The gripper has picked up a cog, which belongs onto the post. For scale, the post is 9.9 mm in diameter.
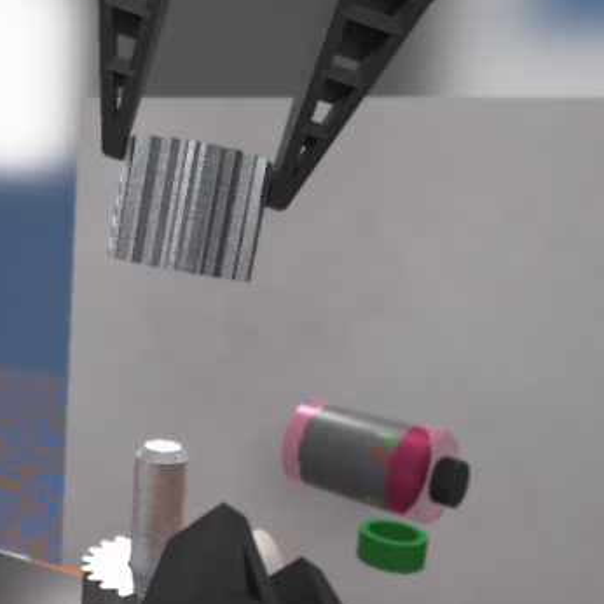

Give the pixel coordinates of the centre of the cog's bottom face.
(179, 268)

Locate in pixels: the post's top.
(163, 446)

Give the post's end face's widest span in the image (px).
35 px

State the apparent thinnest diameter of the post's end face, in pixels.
10 px

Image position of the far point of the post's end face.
(163, 441)

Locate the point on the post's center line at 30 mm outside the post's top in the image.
(174, 279)

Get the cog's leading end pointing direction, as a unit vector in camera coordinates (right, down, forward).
[-0.17, 0.97, 0.18]

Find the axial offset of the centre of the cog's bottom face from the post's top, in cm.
3.15 cm

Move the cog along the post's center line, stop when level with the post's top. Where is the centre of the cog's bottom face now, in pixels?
(168, 430)

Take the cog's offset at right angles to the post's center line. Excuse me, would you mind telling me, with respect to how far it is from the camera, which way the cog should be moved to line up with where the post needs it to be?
Nearer the camera

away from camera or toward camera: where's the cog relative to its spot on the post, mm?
away from camera, 10.8 mm

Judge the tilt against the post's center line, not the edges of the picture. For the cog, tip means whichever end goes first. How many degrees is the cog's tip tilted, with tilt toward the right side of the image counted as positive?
-6°
